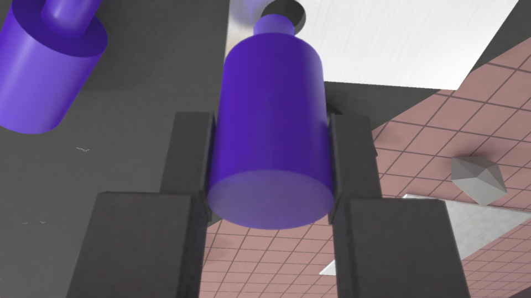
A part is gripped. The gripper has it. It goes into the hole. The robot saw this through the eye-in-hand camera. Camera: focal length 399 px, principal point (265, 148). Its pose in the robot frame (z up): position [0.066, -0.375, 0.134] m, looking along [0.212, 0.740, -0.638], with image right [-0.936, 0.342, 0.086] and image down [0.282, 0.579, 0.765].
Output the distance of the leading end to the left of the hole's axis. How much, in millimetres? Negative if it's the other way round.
3.3

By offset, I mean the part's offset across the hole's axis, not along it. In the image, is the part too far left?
Yes

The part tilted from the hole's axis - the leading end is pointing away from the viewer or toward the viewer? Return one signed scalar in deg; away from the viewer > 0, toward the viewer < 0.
-3

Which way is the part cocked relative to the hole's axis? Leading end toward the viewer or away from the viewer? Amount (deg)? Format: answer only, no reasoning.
3 deg toward

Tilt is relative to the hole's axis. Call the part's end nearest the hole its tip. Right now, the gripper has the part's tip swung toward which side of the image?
Right

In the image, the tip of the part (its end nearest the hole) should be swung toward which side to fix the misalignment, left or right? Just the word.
left

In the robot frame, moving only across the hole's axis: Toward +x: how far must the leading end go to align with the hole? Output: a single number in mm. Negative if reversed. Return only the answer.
-3.4

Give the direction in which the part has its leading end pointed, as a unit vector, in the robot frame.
[-0.13, -0.03, -0.99]

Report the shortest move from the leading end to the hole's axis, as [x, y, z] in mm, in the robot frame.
[-3.4, -0.3, 0.0]

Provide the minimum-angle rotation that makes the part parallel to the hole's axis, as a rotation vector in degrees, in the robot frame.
[2, -7, 0]
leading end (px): (273, 30)
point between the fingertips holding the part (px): (271, 132)
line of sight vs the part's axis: 38 deg
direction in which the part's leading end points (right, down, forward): [0.03, -0.81, 0.58]
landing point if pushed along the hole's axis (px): (272, 24)
